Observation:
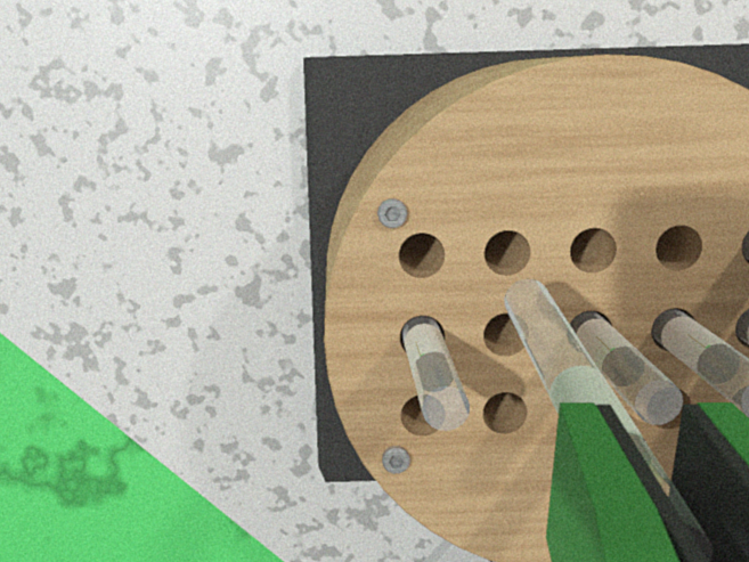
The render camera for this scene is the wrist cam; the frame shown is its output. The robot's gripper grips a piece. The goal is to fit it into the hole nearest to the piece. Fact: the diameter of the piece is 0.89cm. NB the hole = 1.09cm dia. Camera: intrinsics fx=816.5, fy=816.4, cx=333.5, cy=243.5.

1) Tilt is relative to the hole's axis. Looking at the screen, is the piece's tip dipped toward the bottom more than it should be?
No
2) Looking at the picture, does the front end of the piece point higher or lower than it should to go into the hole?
higher
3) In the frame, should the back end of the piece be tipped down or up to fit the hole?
up
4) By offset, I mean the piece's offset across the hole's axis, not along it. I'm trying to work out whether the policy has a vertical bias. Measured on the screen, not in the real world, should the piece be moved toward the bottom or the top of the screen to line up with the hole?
Top
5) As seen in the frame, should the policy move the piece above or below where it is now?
Above
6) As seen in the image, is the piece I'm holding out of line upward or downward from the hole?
downward
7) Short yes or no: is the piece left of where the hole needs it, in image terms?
Yes
